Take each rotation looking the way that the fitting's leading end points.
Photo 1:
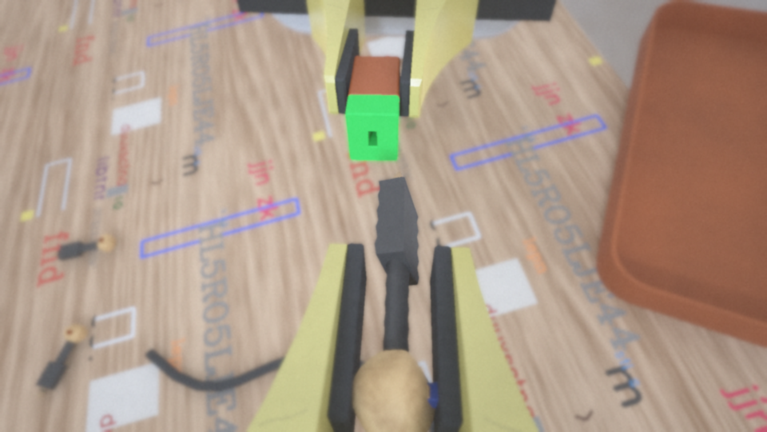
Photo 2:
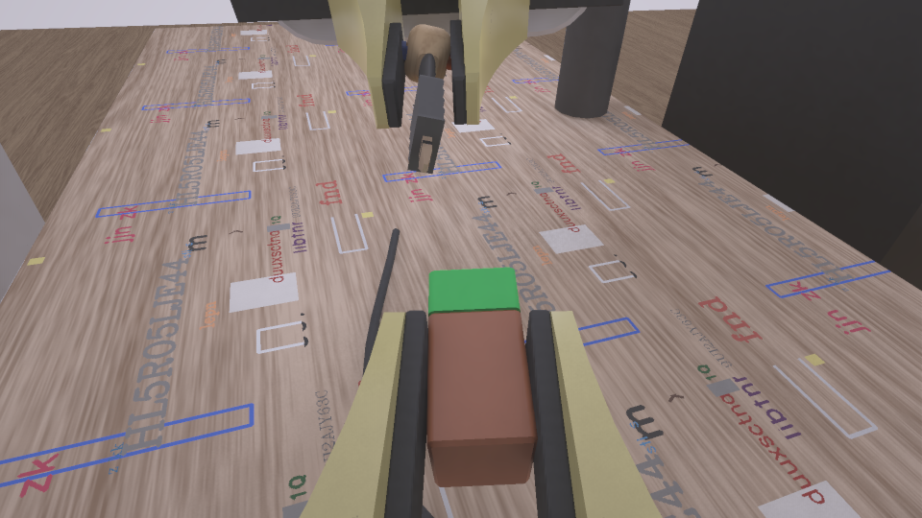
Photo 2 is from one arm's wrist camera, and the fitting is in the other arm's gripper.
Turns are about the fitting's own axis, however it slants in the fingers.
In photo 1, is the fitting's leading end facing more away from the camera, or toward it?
Away
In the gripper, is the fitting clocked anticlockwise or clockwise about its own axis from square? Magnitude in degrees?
Anticlockwise, 15 degrees
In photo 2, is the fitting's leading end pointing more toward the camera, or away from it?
Toward
